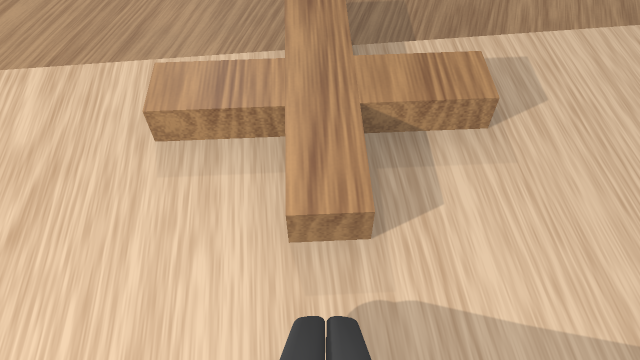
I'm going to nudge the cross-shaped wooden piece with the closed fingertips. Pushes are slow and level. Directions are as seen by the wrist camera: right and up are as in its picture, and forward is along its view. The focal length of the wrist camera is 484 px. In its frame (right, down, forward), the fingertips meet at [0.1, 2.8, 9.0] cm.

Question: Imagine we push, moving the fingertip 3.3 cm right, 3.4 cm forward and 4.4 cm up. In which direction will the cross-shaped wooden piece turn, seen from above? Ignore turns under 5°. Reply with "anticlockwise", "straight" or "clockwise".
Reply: anticlockwise

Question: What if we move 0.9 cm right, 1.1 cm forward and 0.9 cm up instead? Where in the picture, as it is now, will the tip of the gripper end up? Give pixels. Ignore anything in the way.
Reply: [367, 271]

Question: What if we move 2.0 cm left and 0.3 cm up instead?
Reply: [218, 318]

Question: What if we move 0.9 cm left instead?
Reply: [278, 333]

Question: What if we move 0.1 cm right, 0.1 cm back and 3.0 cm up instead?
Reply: [331, 173]
